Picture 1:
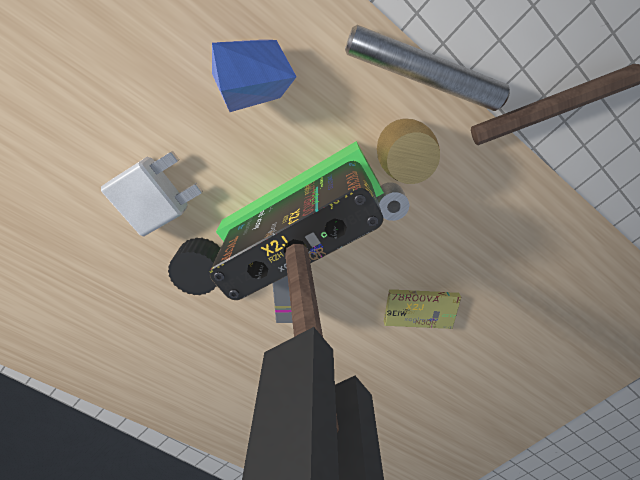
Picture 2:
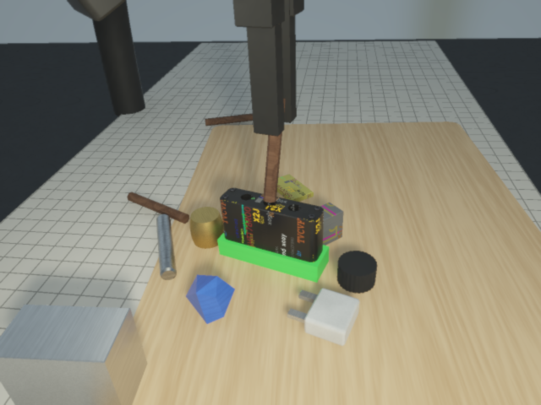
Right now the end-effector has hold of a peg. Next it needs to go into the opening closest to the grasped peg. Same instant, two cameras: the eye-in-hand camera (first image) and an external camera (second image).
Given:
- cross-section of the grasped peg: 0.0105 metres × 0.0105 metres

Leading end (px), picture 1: (296, 252)
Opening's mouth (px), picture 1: (295, 250)
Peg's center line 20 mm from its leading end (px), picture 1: (300, 282)
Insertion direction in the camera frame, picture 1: [0.00, -0.47, 0.88]
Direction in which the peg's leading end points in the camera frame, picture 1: [-0.14, -0.66, 0.74]
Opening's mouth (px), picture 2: (269, 202)
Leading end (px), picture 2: (269, 200)
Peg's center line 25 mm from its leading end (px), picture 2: (272, 172)
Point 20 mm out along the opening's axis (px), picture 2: (268, 182)
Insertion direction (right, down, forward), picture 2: [0.04, 0.84, 0.55]
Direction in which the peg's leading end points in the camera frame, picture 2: [-0.08, 0.94, 0.32]
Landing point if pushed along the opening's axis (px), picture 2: (269, 201)
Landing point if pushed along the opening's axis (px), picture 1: (296, 250)
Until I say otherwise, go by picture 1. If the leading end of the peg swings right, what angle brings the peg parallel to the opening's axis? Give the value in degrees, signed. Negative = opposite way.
10
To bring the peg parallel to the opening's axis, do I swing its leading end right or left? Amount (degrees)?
10° right
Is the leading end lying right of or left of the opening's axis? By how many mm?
0.6 mm right
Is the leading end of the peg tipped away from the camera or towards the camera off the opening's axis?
Towards
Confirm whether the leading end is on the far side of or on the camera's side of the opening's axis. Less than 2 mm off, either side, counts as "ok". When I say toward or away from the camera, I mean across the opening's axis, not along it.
ok
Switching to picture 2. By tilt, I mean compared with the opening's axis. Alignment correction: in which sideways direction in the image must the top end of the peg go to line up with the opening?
Left
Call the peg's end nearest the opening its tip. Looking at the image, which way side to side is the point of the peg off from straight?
Left
